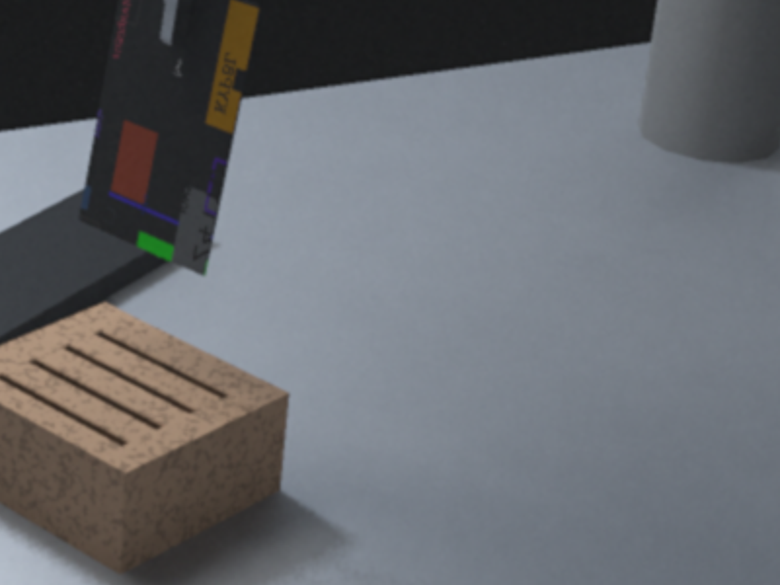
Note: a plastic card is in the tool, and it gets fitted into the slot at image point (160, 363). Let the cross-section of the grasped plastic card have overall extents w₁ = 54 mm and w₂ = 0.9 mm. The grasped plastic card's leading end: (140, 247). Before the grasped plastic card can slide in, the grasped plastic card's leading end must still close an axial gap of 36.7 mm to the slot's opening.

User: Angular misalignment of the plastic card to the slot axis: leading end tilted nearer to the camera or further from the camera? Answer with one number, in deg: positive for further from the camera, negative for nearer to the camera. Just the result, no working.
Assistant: -8
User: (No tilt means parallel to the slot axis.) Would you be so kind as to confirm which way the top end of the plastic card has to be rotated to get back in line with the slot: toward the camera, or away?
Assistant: Toward
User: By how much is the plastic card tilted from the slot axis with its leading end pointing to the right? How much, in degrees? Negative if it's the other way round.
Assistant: -7
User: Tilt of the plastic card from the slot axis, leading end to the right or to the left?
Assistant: left
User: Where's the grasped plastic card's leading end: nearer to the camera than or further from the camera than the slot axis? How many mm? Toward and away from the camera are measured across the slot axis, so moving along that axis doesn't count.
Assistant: 8.3 mm further
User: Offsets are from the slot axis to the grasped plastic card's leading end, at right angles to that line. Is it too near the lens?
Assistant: No
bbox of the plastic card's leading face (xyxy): [81, 221, 201, 275]
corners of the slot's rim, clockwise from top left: (95, 333), (102, 330), (228, 394), (221, 397)
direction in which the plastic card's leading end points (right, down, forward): [-0.17, 0.92, 0.34]
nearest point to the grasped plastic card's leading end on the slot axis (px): (166, 260)
